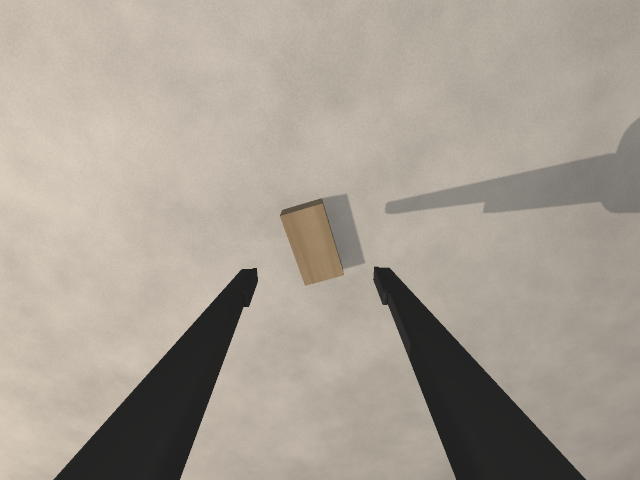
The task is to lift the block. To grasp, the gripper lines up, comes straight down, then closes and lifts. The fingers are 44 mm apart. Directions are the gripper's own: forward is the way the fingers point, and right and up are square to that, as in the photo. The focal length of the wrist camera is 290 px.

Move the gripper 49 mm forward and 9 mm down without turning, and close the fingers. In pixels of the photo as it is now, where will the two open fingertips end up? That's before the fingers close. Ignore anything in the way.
[274, 246] and [354, 245]

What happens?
It's held firmly, and lifts cleanly.
